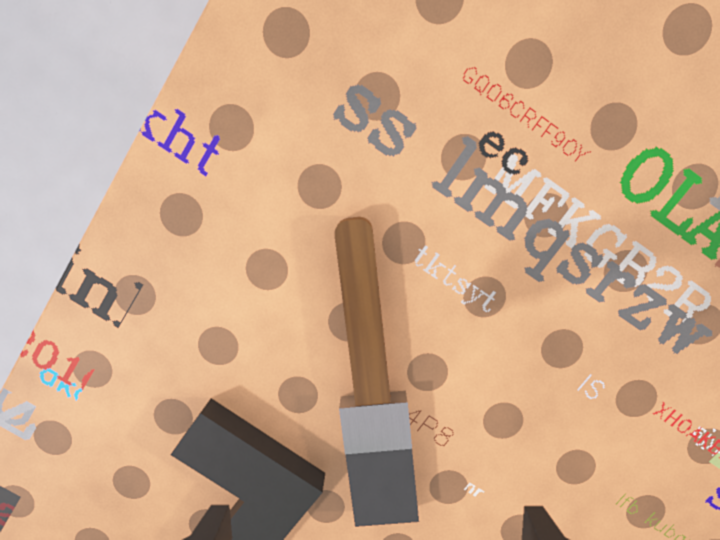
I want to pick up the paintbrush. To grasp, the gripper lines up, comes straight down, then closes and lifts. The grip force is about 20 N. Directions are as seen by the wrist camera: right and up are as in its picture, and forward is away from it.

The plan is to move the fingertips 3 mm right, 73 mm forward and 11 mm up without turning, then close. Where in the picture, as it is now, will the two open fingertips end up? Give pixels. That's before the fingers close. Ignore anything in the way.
[277, 418] and [475, 418]

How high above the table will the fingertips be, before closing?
23 mm

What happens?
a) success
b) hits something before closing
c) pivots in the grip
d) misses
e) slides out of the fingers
d
